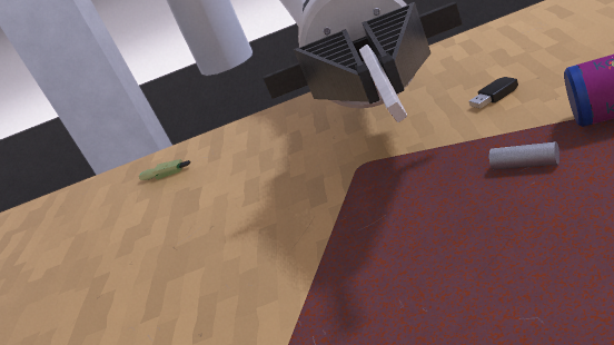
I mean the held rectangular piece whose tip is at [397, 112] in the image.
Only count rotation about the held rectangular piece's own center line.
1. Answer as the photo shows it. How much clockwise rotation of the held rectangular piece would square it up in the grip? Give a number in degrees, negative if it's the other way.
16

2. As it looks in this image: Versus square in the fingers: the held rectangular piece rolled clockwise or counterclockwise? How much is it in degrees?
Counterclockwise, 16°

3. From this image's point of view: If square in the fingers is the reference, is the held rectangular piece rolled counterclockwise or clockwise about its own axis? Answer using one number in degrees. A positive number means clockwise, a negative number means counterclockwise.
-16

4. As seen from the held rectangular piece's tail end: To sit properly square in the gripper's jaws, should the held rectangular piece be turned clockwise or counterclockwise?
Counterclockwise
